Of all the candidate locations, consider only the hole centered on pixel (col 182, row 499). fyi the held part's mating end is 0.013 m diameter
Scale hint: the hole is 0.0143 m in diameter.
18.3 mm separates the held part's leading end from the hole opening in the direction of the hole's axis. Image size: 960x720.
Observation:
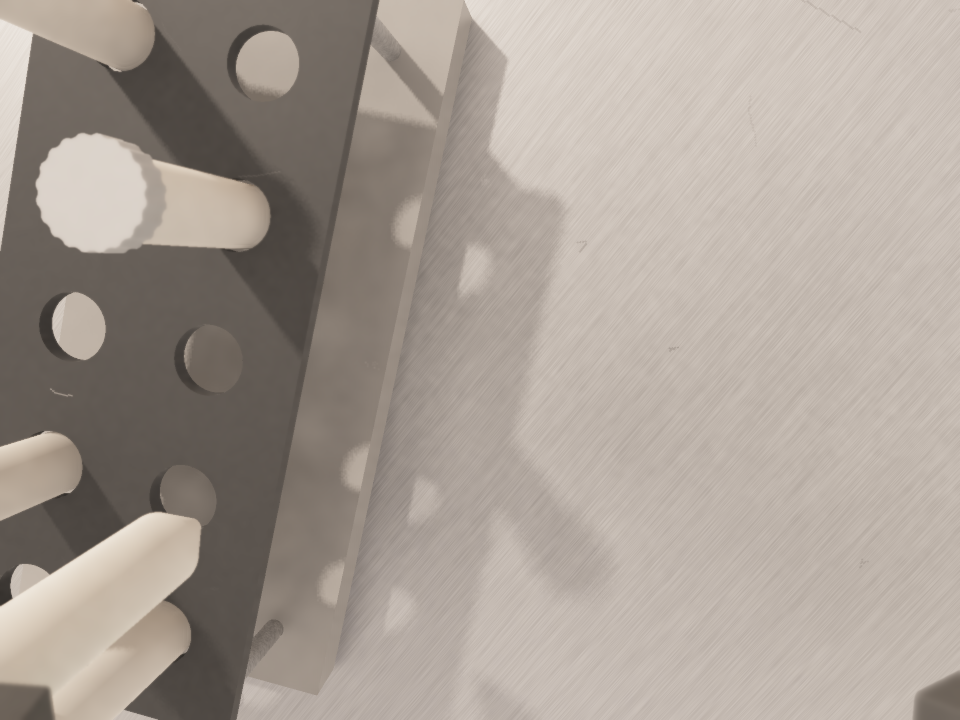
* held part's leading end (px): (192, 526)
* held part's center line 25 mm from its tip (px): (120, 580)
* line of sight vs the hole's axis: 29 degrees
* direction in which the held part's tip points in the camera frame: [0.12, -0.14, 0.98]
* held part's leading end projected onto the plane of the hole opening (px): (232, 500)
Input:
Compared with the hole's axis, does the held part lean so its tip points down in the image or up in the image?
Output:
up
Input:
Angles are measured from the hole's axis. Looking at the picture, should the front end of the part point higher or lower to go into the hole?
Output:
lower
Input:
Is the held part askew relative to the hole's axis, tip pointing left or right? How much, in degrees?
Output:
0 degrees
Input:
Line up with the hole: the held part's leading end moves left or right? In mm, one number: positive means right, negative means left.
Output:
-10
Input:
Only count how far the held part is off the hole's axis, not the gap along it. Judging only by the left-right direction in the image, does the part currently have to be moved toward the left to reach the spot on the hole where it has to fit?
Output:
Yes
